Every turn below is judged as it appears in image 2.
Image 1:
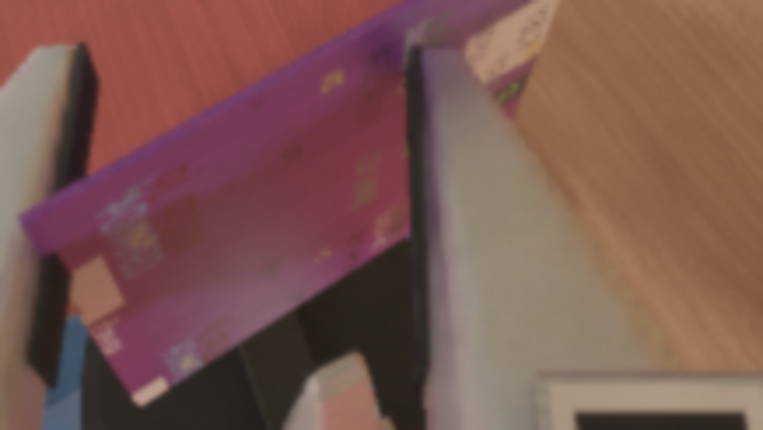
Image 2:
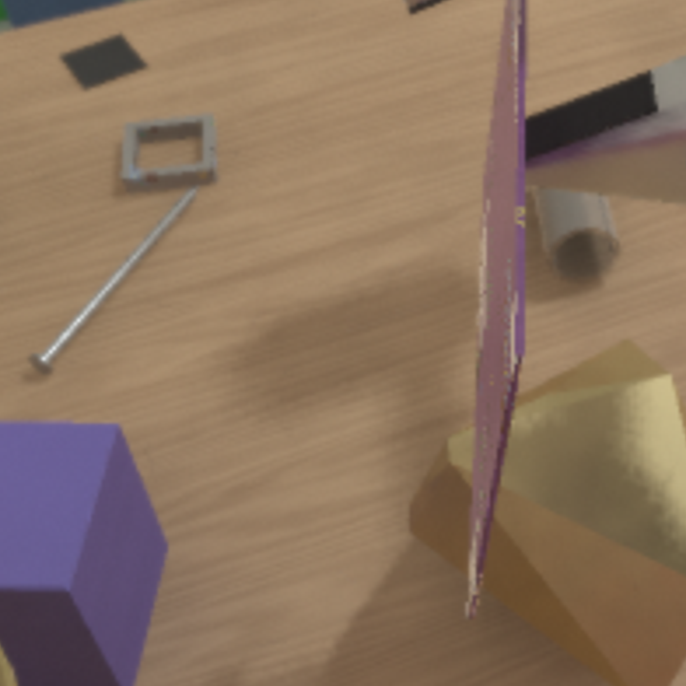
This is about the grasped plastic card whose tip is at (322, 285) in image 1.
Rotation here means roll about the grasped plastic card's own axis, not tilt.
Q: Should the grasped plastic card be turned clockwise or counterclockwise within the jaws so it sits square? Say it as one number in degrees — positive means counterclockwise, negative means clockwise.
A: 30.0
